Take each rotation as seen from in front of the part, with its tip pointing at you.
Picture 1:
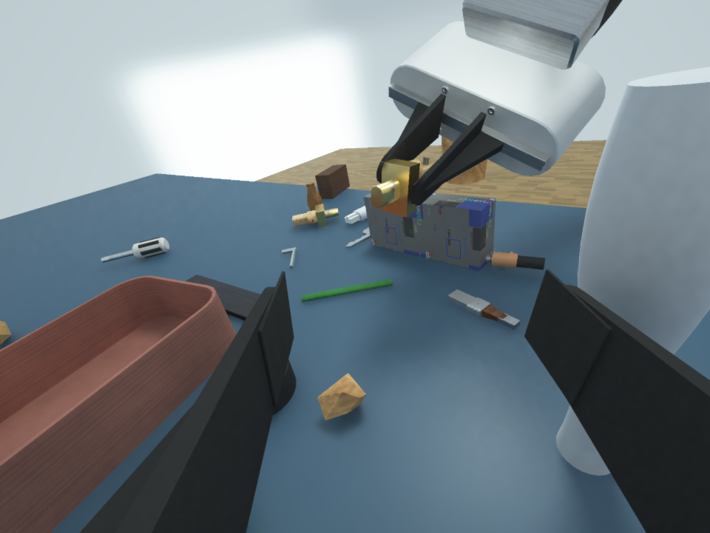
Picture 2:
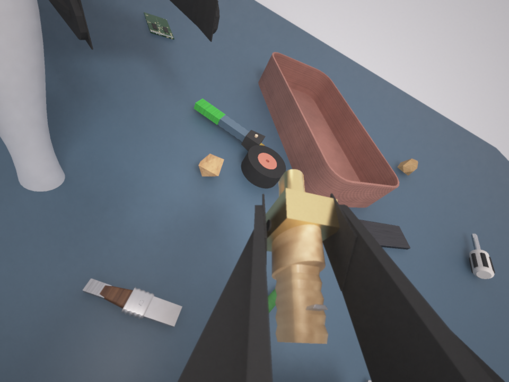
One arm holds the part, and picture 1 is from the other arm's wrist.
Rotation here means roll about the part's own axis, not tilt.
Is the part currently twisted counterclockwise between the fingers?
yes
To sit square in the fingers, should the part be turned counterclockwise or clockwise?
clockwise
